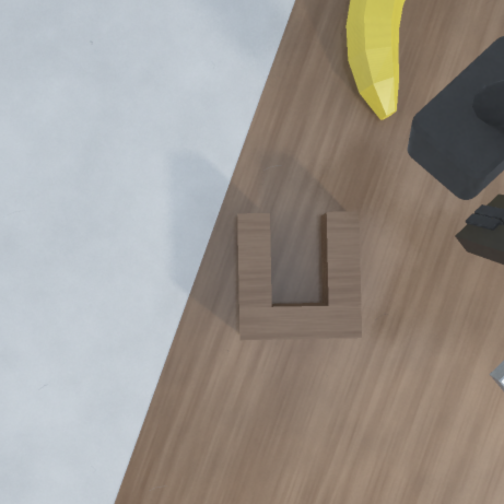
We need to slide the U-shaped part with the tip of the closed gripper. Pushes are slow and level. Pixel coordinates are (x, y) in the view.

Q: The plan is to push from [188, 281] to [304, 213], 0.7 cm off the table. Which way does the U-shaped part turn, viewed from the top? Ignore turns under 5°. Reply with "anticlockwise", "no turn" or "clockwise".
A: clockwise
